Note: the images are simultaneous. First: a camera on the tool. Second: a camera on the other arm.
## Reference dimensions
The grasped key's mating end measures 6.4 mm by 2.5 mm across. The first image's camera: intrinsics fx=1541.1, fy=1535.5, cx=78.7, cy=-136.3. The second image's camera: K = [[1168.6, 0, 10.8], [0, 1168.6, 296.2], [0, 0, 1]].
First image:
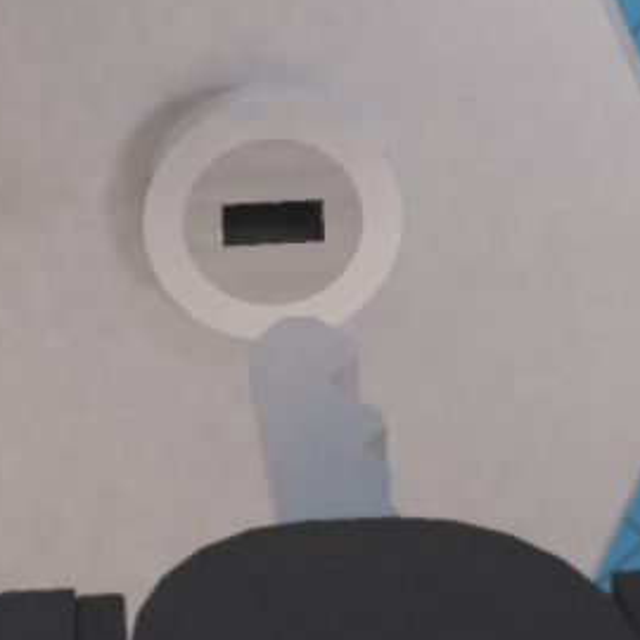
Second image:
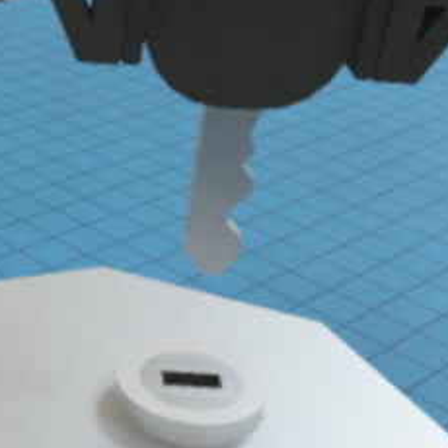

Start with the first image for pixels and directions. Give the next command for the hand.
It's lined up and straight, so push it straight in.
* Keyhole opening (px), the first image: x=272, y=222
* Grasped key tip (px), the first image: x=298, y=336
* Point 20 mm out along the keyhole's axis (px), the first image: x=312, y=380
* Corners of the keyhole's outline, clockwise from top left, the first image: x=221, y=204, x=323, y=198, x=324, y=241, x=222, y=246
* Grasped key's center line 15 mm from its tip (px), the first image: x=336, y=491
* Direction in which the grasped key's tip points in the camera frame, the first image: [0.01, -0.21, 0.98]
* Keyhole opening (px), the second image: x=191, y=379
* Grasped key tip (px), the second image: x=208, y=269
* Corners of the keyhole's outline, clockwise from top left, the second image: x=161, y=370, x=219, y=374, x=222, y=389, x=163, y=385
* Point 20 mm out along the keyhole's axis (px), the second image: x=216, y=228
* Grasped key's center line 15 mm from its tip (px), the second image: x=228, y=144
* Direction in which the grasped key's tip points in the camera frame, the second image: [-0.06, 0.87, 0.50]
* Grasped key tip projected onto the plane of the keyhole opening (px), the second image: x=190, y=380
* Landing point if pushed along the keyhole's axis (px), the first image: x=270, y=224
